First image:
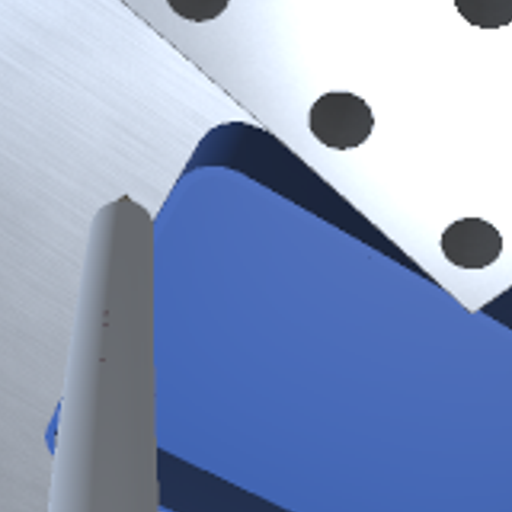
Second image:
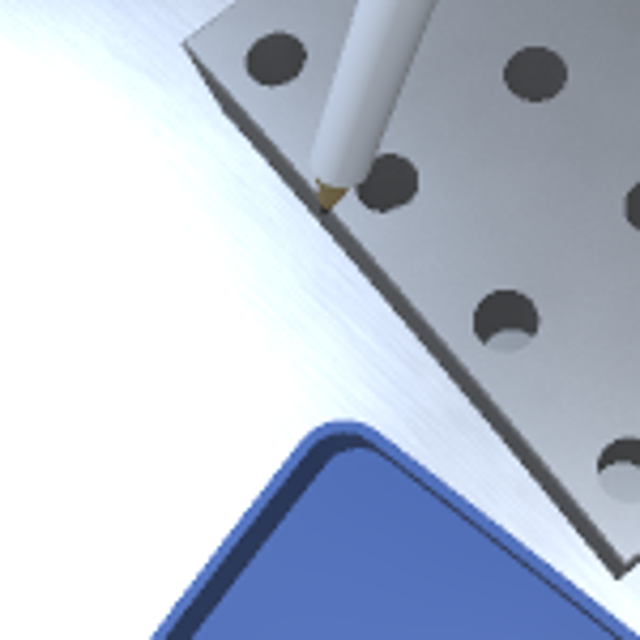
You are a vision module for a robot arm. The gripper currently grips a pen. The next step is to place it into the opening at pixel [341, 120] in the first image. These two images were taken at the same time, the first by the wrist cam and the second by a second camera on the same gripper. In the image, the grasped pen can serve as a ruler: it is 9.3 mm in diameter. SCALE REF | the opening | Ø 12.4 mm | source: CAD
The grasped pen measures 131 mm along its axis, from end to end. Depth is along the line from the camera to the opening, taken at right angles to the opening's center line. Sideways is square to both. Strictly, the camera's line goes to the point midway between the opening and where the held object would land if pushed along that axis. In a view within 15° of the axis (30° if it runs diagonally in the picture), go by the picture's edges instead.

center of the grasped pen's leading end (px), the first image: (125, 197)
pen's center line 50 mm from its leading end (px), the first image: (113, 328)
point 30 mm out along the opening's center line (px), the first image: (315, 198)
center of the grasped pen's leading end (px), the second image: (323, 213)
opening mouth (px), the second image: (506, 320)
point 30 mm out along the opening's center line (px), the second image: (498, 275)
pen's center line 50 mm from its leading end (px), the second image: (384, 35)
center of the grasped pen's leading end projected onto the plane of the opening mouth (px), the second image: (358, 281)
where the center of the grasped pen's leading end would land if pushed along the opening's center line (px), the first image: (190, 92)
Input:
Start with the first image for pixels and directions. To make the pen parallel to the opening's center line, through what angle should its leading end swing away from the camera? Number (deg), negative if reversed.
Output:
-18
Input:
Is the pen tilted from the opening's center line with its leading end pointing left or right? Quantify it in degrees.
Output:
left, 10 degrees
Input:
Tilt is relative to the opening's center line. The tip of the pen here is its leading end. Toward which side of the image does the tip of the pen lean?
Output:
Left
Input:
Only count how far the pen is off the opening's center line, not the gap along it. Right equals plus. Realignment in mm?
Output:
28 mm
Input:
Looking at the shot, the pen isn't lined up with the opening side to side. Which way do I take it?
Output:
Right
